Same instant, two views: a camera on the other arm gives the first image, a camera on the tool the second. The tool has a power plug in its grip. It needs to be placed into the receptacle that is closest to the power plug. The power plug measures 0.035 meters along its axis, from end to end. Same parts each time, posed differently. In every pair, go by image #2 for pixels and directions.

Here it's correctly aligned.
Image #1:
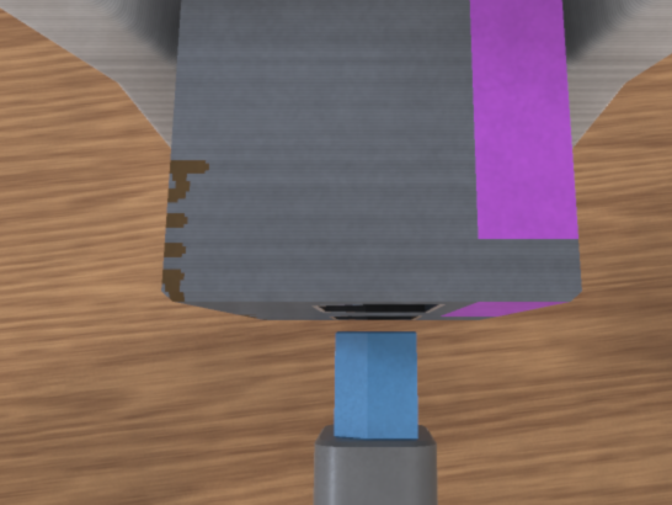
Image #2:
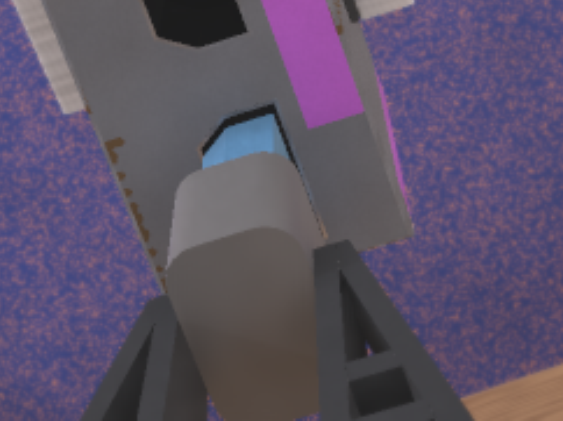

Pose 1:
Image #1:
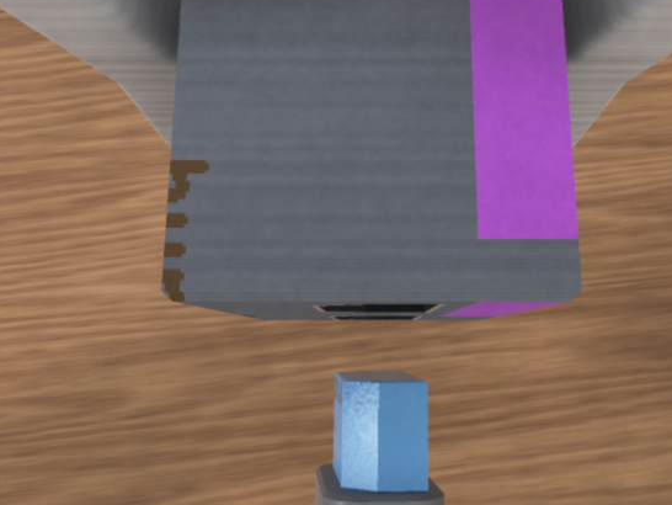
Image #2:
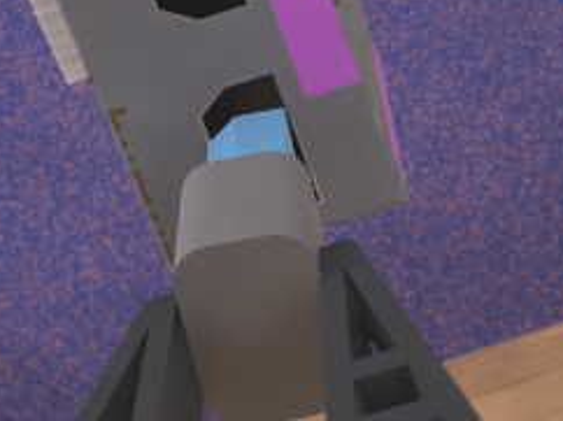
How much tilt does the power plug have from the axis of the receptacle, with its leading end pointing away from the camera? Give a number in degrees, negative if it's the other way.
-2
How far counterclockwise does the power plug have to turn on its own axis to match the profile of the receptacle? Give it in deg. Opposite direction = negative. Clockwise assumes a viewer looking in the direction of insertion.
7
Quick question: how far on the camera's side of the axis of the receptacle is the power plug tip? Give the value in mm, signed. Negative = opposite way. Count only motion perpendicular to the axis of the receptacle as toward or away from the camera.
-0.1
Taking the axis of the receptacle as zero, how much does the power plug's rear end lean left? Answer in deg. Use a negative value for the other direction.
0
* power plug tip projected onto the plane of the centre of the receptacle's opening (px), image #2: [259, 150]
